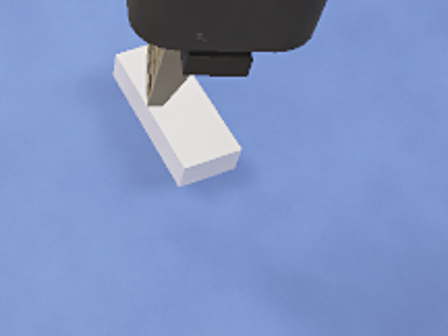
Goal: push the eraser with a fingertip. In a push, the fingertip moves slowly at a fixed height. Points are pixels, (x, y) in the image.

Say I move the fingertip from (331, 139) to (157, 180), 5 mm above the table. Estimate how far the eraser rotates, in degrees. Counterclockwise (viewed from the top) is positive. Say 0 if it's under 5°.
-45
